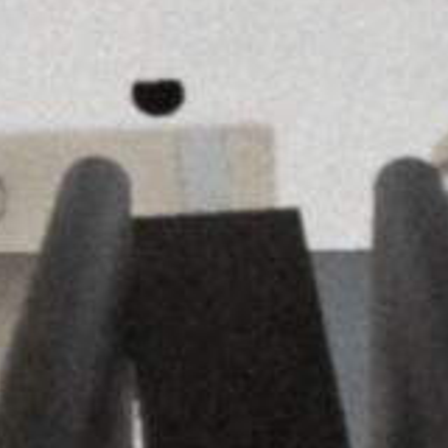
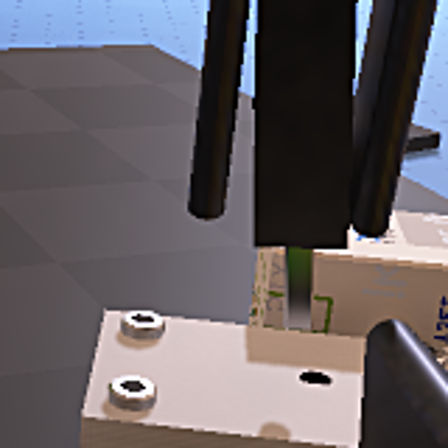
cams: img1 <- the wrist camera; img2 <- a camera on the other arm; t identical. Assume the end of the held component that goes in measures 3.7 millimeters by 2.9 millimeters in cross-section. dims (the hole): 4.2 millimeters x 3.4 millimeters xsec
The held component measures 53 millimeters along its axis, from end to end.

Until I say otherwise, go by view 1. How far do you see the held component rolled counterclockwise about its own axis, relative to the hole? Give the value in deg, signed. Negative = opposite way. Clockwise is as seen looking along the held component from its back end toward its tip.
-1
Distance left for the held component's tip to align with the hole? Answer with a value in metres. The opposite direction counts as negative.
0.0032
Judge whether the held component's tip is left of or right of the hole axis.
right
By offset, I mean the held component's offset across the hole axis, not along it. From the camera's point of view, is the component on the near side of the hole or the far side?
The near side.
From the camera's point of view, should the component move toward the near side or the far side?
Toward the far side.
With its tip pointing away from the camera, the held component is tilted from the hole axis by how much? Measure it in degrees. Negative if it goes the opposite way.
-3
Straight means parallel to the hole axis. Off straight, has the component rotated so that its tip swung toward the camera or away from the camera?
Toward the camera
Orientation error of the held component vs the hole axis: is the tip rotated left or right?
left
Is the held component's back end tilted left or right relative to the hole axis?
right
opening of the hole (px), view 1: [157, 94]
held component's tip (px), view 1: [199, 138]
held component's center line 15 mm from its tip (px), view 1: [218, 276]
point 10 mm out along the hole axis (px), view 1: [151, 168]
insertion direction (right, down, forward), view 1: [0.00, -0.49, 0.87]
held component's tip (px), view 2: [297, 326]
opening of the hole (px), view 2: [315, 379]
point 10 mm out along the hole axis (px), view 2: [326, 307]
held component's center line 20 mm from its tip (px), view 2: [301, 171]
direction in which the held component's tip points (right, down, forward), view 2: [0.03, 0.95, 0.31]
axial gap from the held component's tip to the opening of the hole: 0.0074 m
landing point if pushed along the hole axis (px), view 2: [290, 378]
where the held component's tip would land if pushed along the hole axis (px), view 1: [202, 85]
